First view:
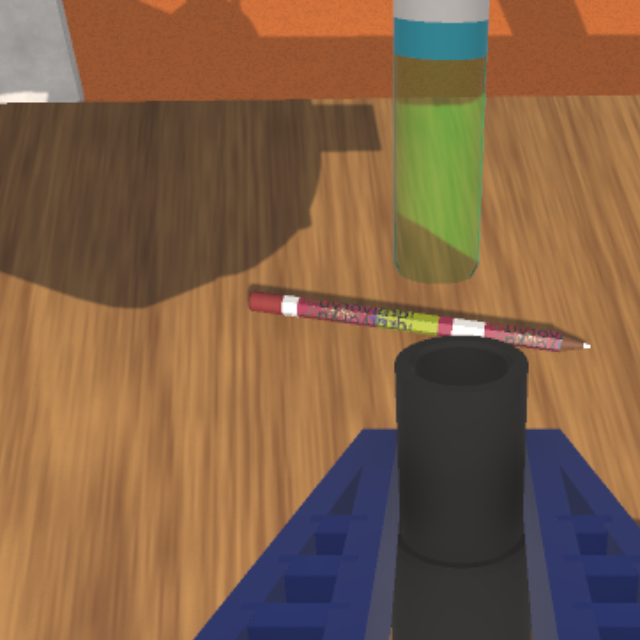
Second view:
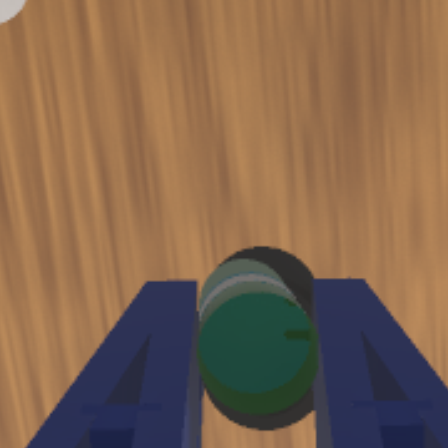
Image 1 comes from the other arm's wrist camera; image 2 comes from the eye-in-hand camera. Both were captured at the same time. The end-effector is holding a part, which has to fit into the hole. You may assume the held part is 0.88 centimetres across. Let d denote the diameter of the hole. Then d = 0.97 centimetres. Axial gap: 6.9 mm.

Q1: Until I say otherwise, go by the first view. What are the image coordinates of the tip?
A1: (436, 271)
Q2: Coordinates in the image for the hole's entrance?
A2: (461, 362)
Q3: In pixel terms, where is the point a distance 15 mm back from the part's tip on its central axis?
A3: (438, 121)
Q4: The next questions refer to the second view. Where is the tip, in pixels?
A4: (243, 302)
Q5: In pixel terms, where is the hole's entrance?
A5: (265, 366)
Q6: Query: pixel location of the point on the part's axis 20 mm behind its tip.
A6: (249, 322)
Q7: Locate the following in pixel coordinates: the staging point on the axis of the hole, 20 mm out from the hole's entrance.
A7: (267, 401)
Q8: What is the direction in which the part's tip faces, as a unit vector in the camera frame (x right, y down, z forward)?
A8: [-0.03, -0.11, 0.99]
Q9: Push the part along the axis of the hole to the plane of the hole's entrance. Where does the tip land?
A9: (243, 295)
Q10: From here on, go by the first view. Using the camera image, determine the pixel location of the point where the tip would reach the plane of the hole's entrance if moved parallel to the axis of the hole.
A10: (436, 332)
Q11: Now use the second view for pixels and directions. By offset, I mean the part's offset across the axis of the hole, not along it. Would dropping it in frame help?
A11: Yes
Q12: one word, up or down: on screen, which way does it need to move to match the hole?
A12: down
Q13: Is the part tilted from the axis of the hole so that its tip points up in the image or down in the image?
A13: Down
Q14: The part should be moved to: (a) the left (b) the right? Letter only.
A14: b
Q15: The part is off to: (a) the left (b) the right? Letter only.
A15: a
